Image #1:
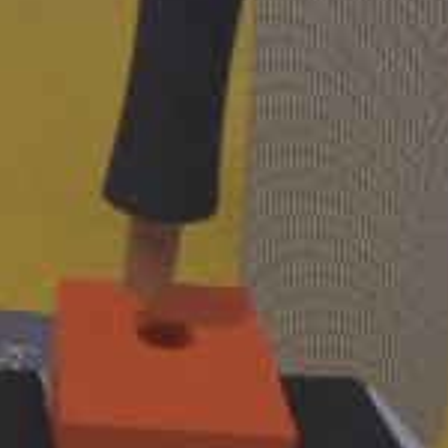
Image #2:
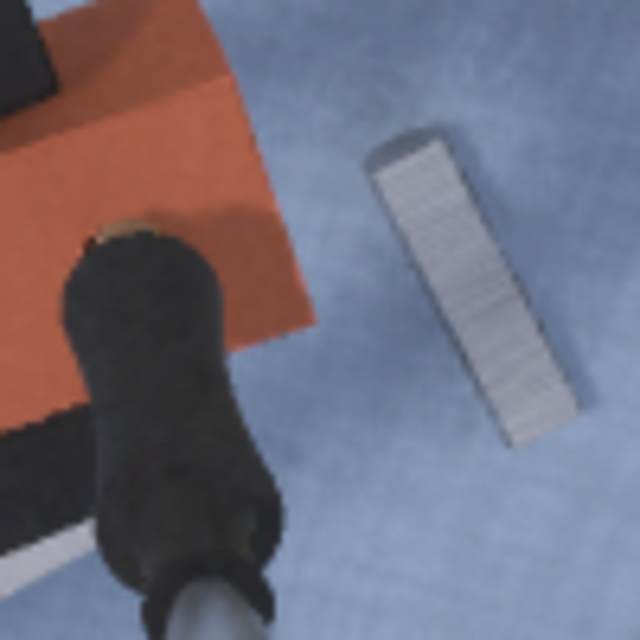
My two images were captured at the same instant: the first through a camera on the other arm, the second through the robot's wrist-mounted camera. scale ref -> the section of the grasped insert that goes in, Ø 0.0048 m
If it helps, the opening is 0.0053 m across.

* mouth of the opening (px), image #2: (121, 262)
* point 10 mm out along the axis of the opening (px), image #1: (176, 234)
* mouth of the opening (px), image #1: (167, 334)
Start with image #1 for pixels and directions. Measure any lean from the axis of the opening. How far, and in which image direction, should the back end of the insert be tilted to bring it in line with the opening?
3.2° to the left
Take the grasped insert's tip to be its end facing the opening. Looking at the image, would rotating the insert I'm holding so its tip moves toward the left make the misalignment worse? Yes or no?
Yes
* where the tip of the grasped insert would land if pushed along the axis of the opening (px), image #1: (142, 328)
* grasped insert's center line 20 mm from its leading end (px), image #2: (158, 382)
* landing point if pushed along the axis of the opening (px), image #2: (122, 229)
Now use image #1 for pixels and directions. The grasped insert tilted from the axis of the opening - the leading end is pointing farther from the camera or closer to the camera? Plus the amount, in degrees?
1.4° farther
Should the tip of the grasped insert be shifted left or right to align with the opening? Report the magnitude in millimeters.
2.3 mm right
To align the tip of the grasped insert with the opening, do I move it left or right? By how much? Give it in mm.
2.3 mm right
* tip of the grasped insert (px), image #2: (128, 250)
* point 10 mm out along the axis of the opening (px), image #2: (136, 315)
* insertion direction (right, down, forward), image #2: [-0.03, -0.30, 0.95]
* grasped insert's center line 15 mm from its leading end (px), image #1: (169, 136)
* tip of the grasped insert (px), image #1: (145, 288)
